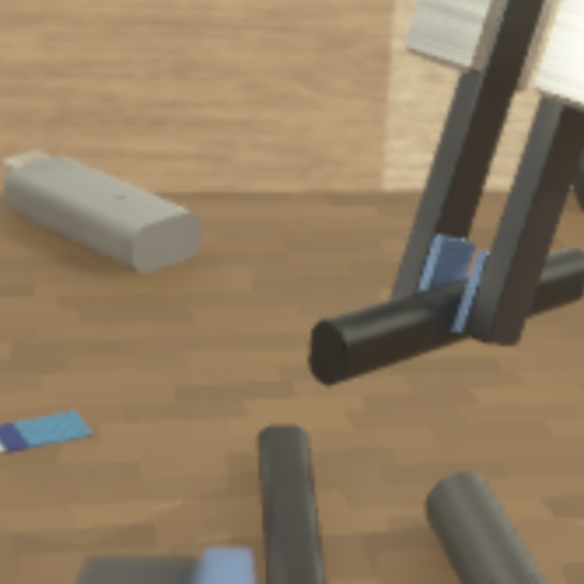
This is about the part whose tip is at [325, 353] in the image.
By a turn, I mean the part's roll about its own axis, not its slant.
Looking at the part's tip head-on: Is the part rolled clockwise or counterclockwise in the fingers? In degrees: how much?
counterclockwise, 1 degree
